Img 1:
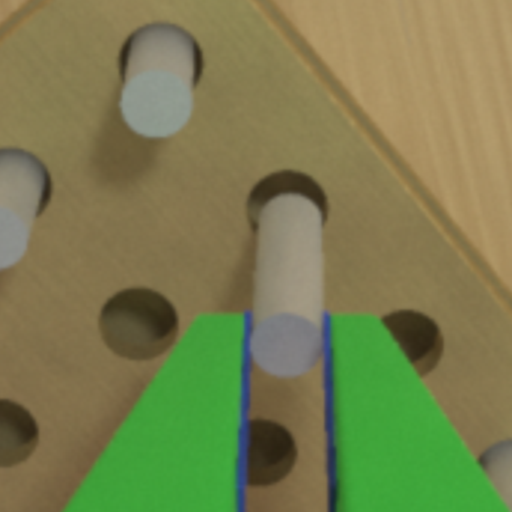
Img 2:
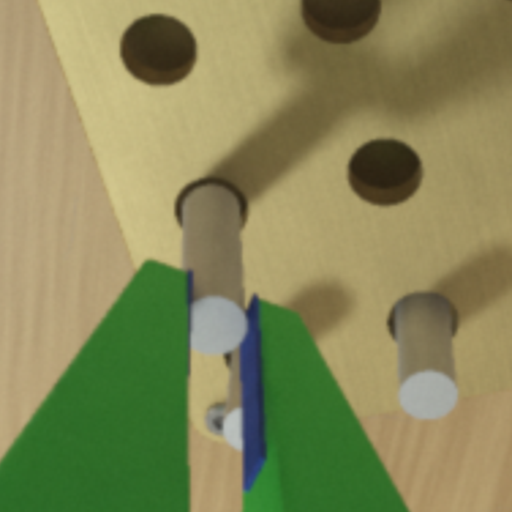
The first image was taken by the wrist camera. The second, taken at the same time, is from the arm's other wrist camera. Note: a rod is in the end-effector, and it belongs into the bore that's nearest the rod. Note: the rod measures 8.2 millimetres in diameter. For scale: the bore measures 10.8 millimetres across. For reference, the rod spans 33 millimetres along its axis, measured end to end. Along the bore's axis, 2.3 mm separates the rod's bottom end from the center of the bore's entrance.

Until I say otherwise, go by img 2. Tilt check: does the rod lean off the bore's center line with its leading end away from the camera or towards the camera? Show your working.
Leading end at (211, 211)
30 mm back along its center line: (213, 315)
If it were straight, that would be at (192, 325)
The difference has a component of 13.2 px towards the camera
At about 6.79 px/mm, that's 13.2 / 6.79 = 1.9 mm
Its tail end leans asin(1.9 / 30) = 4° that way, so its leading end points away from the camera
Final answer: Away
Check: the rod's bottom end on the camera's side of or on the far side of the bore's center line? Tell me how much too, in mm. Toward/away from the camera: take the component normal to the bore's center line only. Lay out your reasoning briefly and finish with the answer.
Img 2: leading end at (211, 211), bore at (211, 210)
Img 1: leading end at (290, 223), bore at (287, 209)
Let g be the gap along the axis, d the offset away from img 2's camera, and s the offset to the right in img 2
s ≈ 0.0 mm
In img 2 it looks 0.1 mm out along the axis: 0.48 g + 0.88 d = 0.1
In img 1 it looks 1.8 mm out along the axis: 0.34 g - 0.94 d + 0.1 s = 1.8
Solving: g = 2.2 mm, d = -1.1 mm
Final answer: 1.1 mm to the camera's side
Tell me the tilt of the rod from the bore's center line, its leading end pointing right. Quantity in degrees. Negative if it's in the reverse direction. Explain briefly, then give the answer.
Leading end at (211, 211)
30 mm back along its center line: (213, 315)
If it were straight, that would be at (192, 325)
The difference has a component of 19.0 px right
At about 8.04 px/mm, that's 19.0 / 8.04 = 2.4 mm
Its tail end leans asin(2.4 / 30) = 5° that way, so its leading end points left
Final answer: -5
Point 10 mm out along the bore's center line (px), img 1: (290, 235)
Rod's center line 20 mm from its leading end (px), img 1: (288, 293)
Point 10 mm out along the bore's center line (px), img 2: (205, 245)
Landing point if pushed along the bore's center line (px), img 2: (212, 203)
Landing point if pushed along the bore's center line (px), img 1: (289, 217)
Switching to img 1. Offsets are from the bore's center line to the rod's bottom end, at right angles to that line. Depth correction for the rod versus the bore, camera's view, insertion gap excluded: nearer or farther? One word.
nearer
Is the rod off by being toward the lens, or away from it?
Away from the lens, 1.1 mm.
